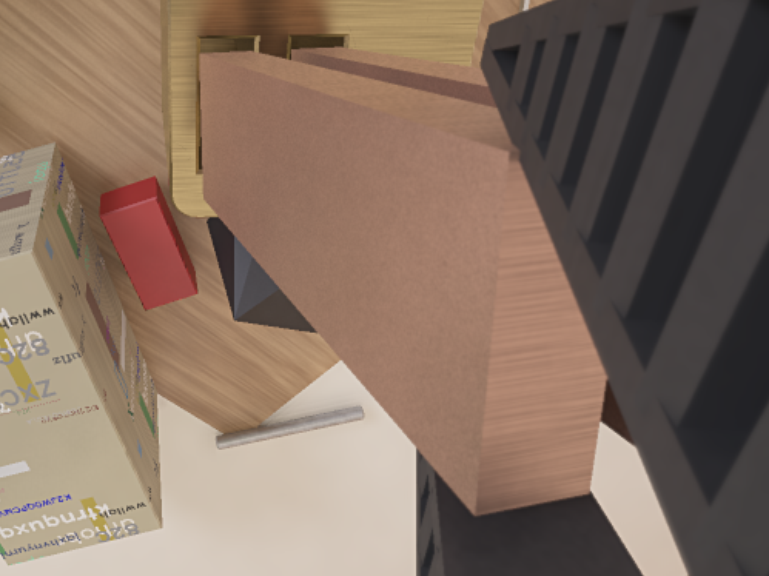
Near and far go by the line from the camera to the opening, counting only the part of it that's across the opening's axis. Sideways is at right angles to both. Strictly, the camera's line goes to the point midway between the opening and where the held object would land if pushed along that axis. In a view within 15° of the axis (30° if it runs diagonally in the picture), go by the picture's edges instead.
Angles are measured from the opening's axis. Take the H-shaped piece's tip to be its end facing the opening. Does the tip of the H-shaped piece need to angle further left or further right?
Further right
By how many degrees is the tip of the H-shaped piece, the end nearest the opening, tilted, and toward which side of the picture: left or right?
13° to the left
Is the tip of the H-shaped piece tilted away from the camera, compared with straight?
Yes
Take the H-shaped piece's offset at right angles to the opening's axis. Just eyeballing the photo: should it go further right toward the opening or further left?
It should go further right.
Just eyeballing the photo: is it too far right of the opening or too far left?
It's too far left.
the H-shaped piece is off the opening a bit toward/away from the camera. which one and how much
toward, 1 mm
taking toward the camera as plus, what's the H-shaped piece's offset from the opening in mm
+1 mm
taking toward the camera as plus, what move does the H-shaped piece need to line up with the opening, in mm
-1 mm
